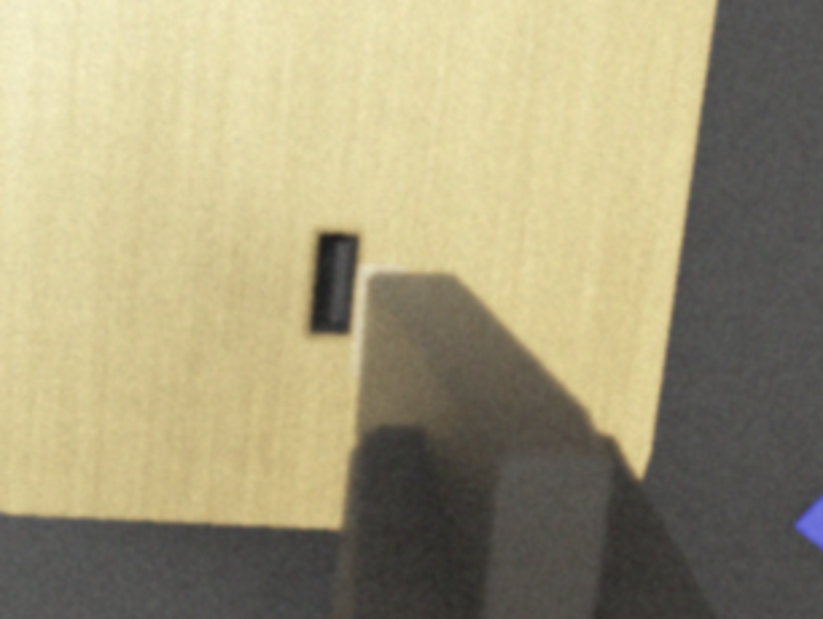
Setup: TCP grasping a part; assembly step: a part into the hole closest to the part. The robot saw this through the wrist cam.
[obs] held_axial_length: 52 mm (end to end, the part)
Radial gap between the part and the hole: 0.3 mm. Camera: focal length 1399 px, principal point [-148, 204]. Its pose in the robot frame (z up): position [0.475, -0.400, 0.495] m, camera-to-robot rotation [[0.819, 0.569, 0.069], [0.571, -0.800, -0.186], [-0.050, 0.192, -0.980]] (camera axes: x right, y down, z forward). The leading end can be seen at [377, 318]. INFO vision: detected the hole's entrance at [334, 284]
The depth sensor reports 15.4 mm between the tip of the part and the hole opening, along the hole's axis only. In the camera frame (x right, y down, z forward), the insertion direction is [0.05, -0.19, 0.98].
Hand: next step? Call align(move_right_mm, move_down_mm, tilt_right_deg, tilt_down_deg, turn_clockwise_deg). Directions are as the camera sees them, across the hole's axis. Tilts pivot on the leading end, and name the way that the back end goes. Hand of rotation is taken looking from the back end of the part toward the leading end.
align(-0.1, 0.1, 5, -3, 2)
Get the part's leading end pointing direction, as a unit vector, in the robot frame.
[0.03, 0.09, -1.00]
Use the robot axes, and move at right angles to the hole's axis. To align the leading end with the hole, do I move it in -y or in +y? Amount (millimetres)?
0 mm
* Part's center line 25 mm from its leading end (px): [441, 409]
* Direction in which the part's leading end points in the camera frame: [0.13, -0.24, 0.96]
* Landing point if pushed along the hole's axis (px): [335, 283]
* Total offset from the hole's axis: 0 mm
